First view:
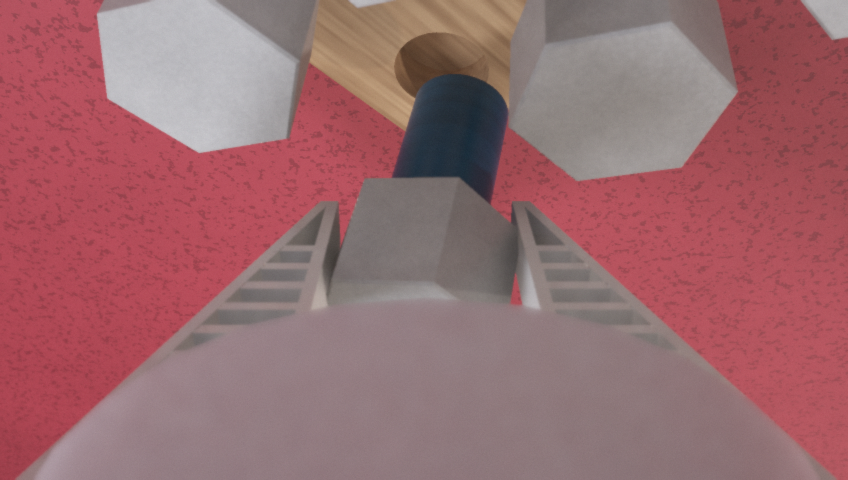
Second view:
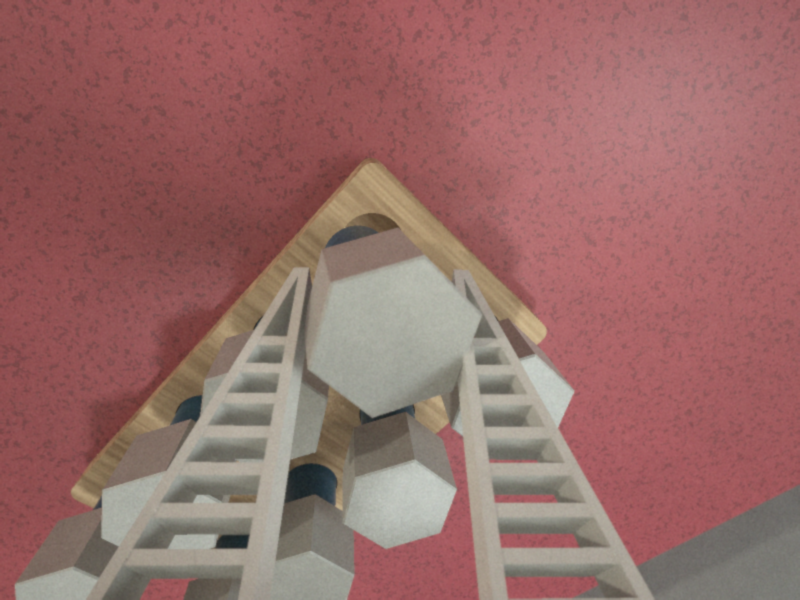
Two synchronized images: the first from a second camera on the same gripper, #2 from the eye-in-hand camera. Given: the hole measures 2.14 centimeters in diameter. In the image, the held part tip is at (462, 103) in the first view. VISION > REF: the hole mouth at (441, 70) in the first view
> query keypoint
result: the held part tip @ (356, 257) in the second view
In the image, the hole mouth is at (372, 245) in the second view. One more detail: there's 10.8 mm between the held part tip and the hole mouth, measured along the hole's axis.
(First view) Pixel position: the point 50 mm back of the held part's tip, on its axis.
(414, 296)

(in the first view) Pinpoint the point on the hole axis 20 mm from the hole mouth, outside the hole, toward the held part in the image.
(434, 134)

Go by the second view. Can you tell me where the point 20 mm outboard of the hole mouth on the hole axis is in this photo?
(375, 265)

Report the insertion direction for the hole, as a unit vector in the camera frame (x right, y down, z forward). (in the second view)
[-0.11, -0.39, 0.92]

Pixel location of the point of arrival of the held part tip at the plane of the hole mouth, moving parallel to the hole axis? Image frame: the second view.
(355, 247)

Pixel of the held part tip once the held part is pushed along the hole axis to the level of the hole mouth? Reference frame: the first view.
(465, 70)

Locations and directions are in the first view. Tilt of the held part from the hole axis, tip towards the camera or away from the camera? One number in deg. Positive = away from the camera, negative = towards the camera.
-1

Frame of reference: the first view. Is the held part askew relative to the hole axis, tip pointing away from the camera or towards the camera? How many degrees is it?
Towards, 1°

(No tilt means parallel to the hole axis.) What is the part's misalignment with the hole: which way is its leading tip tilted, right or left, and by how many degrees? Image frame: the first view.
Right, 7 degrees

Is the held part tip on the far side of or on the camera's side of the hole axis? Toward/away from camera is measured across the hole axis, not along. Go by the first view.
Camera's side

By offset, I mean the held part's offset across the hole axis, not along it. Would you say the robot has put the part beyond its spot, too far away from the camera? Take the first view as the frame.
No
